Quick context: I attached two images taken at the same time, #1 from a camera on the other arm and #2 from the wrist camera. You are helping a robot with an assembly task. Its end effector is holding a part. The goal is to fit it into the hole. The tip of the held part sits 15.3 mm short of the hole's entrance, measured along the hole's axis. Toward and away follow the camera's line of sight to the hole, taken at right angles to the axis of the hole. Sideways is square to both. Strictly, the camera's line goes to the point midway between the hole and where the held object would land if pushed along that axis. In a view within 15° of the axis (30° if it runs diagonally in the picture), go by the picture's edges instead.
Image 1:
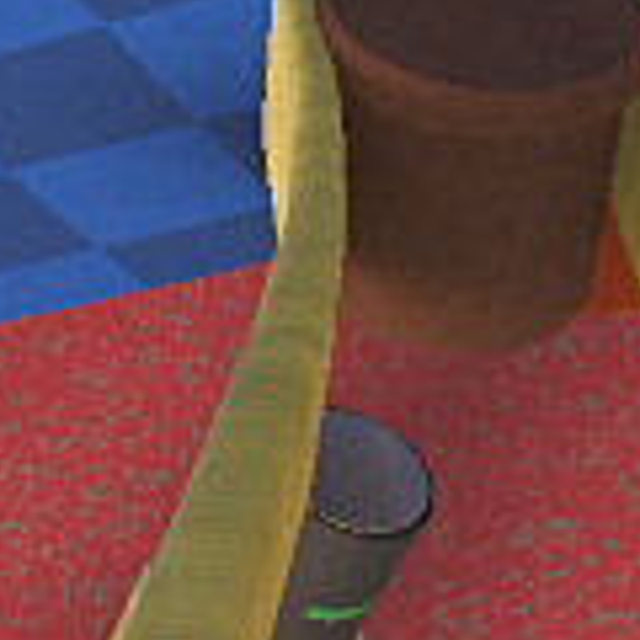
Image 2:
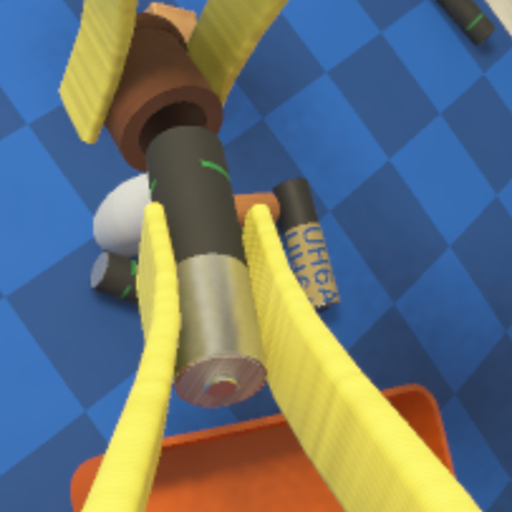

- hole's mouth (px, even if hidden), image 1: [453, 262]
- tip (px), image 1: [355, 469]
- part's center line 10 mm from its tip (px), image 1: [309, 547]
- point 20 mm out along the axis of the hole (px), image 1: [426, 447]
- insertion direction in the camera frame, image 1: [0.00, -0.88, -0.48]
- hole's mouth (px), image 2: [172, 130]
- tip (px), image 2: [184, 154]
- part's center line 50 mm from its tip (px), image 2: [221, 382]
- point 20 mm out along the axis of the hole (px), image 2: [215, 199]
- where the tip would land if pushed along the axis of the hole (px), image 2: [151, 101]
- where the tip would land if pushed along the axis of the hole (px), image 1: [373, 323]

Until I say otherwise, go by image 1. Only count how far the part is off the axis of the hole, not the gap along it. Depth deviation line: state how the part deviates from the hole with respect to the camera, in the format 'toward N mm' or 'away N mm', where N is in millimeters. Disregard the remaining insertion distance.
toward 9 mm

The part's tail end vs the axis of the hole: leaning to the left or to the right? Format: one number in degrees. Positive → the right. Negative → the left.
-17.3
